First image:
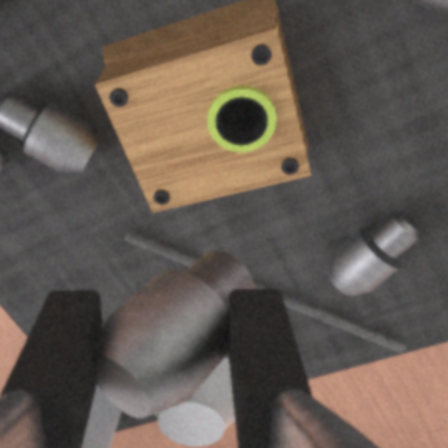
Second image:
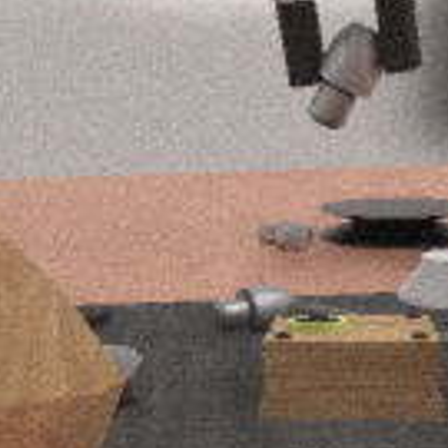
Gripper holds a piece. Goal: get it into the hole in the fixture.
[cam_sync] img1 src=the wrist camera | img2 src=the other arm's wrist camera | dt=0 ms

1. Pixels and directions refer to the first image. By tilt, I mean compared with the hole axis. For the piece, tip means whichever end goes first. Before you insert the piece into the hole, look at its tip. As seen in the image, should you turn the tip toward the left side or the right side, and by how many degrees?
The left side, 31 degrees
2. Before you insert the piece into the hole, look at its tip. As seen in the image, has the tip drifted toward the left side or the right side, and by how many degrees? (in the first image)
The right side, 31 degrees
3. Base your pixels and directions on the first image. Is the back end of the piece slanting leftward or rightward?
It slants leftward.
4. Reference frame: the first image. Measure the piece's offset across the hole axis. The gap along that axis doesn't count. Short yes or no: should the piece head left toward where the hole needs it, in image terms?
No
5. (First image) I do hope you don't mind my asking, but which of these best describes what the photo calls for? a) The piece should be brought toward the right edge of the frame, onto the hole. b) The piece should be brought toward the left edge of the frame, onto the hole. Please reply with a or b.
a
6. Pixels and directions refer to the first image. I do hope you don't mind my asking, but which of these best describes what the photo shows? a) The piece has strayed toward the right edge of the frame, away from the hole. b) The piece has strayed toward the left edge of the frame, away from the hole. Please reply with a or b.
b
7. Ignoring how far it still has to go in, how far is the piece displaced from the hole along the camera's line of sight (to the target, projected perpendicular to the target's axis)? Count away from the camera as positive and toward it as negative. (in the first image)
+1.9 mm
